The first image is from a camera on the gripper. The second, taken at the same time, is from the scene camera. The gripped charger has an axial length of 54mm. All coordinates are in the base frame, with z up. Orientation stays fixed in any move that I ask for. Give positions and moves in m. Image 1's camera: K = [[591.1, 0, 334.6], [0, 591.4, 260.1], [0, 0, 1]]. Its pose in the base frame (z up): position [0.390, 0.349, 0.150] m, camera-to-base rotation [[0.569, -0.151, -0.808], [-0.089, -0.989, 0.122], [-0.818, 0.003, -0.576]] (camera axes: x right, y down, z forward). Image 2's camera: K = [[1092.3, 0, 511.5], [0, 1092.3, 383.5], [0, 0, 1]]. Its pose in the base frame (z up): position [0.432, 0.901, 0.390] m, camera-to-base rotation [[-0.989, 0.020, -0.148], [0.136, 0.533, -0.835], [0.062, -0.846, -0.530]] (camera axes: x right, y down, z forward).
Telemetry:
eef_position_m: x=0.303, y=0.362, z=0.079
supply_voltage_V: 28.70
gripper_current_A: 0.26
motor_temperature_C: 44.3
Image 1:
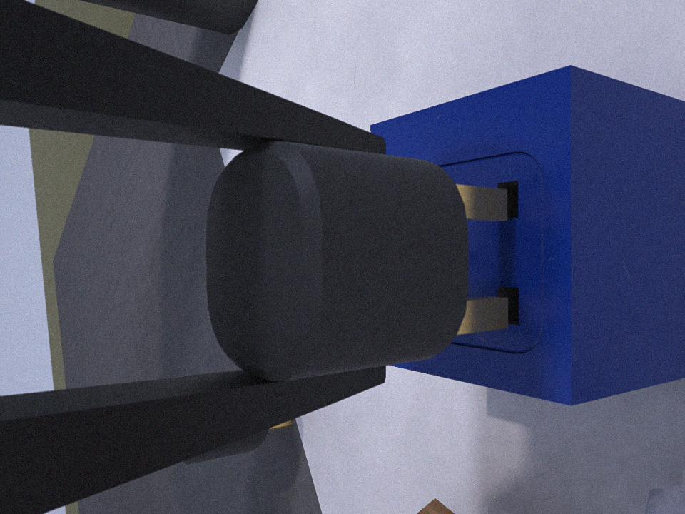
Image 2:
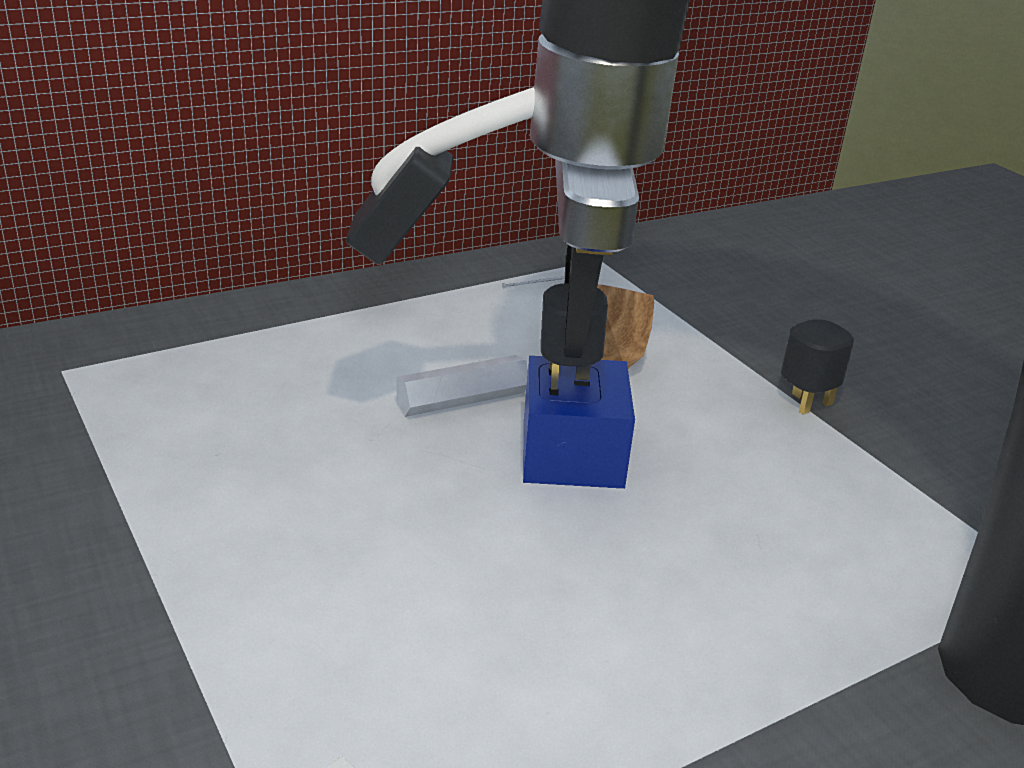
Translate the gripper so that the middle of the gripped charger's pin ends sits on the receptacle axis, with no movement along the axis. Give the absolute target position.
x=0.303, y=0.363, z=0.079
